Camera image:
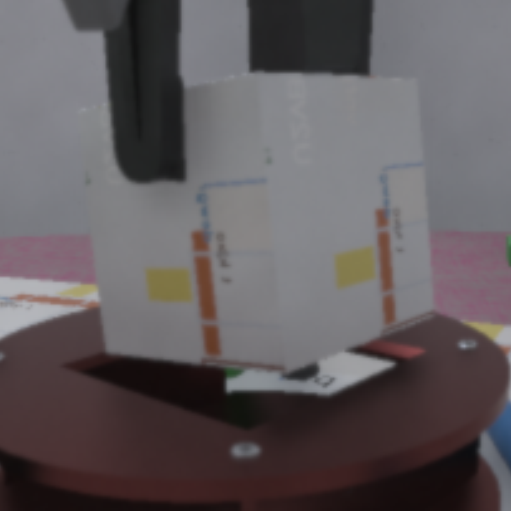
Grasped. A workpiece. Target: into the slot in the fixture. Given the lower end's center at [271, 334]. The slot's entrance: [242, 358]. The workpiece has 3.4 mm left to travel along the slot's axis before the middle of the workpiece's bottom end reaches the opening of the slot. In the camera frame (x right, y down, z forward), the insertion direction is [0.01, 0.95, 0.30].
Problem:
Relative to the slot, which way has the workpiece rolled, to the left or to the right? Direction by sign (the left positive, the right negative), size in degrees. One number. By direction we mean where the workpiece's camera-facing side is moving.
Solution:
-1
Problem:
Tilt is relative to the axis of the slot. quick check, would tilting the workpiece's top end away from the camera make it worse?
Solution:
yes
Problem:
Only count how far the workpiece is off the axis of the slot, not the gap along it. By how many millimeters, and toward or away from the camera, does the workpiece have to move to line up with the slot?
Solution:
5.8 mm toward the camera.
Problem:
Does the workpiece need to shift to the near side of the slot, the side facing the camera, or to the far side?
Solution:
near
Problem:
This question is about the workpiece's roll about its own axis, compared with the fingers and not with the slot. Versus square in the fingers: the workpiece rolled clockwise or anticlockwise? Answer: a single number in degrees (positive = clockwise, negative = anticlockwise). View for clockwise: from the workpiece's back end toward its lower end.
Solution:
0
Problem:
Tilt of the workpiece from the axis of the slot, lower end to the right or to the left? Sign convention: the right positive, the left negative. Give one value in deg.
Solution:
4
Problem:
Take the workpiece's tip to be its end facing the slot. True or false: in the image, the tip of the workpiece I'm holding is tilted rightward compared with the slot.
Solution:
True
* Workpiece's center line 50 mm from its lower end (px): [249, 104]
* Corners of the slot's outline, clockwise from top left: [71, 365], [239, 313], [413, 350], [246, 424]
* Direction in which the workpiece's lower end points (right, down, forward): [0.09, 0.97, 0.22]
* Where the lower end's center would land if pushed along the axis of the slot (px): [272, 349]
